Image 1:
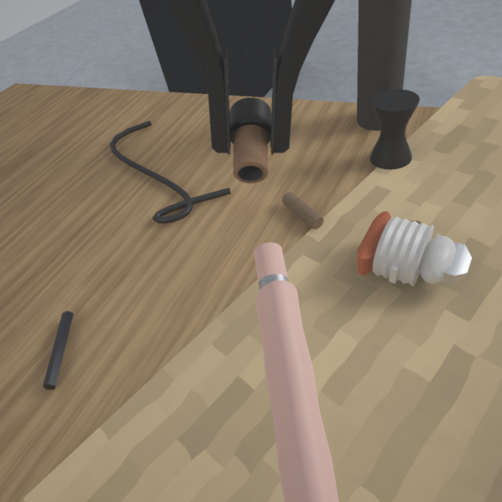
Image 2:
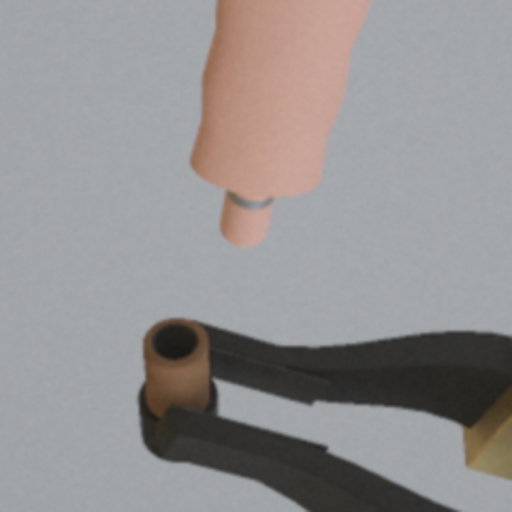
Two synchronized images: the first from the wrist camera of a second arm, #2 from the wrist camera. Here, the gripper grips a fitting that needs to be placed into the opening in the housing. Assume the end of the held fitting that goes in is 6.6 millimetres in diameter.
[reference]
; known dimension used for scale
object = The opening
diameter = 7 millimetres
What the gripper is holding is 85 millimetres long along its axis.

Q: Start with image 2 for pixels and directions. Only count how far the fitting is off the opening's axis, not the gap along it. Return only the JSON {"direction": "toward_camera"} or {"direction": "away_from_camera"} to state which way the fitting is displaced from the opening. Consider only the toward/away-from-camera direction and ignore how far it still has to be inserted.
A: {"direction": "toward_camera"}
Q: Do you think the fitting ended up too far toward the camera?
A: Yes
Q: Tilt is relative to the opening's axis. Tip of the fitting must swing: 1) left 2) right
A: 2
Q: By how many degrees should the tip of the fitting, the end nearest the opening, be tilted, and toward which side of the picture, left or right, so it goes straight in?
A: 7° to the right
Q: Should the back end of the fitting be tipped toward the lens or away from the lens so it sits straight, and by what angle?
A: Away from the lens, 8°
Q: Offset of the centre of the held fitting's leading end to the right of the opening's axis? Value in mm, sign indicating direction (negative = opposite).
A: 10
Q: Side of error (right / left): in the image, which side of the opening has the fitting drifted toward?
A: Right
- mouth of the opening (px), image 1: (250, 173)
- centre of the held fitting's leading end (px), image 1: (267, 250)
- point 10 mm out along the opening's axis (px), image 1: (250, 202)
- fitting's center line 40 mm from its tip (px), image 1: (299, 433)
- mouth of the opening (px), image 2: (175, 341)
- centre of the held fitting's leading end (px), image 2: (242, 228)
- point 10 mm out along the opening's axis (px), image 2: (172, 299)
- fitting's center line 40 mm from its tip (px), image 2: (287, 20)
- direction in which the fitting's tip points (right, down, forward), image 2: [-0.17, 0.64, 0.75]
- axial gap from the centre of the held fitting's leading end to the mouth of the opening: 30 mm
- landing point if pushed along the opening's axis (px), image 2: (242, 364)
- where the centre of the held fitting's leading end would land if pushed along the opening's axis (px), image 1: (265, 149)
